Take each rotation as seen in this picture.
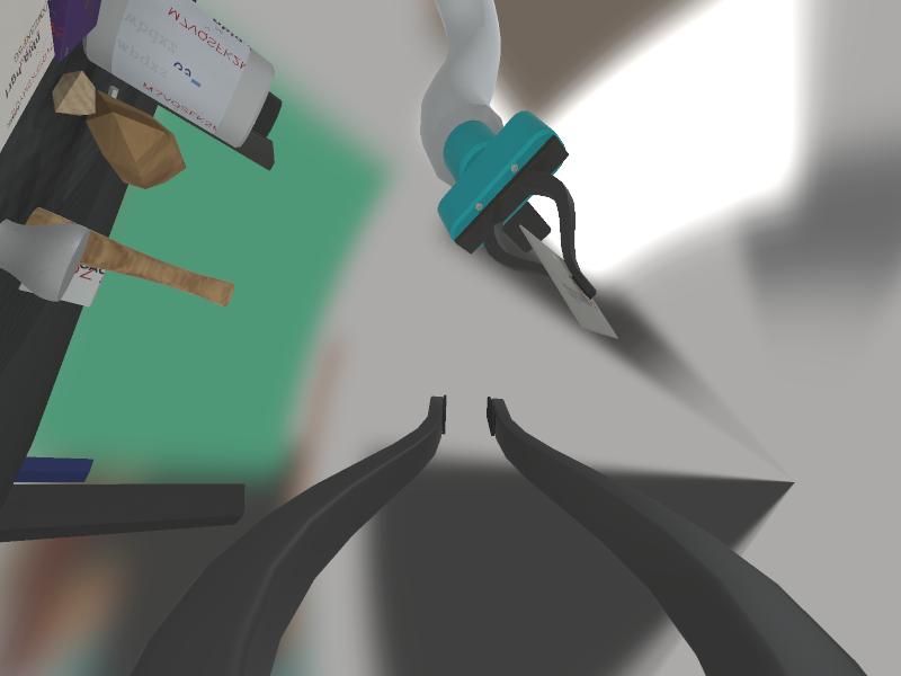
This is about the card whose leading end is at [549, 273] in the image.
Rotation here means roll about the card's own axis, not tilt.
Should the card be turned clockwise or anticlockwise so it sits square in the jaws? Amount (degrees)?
7° anticlockwise
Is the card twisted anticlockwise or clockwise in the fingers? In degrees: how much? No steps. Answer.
7° clockwise
